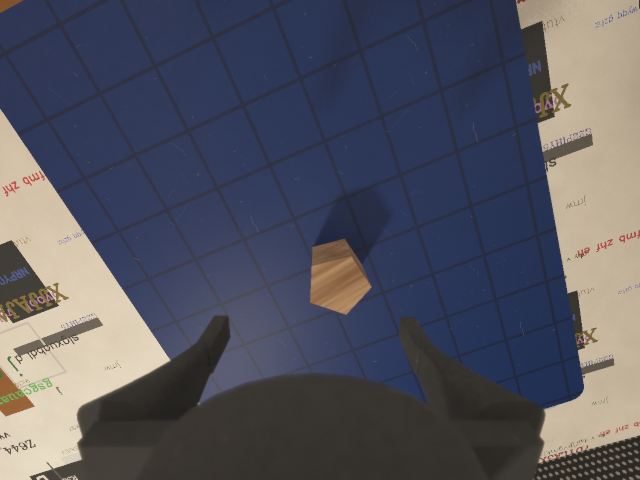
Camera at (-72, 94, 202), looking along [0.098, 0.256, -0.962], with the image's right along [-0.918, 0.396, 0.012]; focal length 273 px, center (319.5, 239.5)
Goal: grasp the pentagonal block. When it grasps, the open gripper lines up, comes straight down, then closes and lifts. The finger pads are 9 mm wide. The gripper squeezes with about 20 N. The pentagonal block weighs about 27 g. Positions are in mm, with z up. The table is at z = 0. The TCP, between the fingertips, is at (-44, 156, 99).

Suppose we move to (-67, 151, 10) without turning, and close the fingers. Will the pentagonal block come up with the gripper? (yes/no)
no

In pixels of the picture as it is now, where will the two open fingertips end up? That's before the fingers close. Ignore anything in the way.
(291, 239) and (391, 240)

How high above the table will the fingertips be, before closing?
10 mm

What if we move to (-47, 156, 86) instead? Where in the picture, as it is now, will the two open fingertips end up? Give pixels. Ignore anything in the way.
(245, 307) and (398, 308)

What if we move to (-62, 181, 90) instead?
(295, 343) and (446, 343)
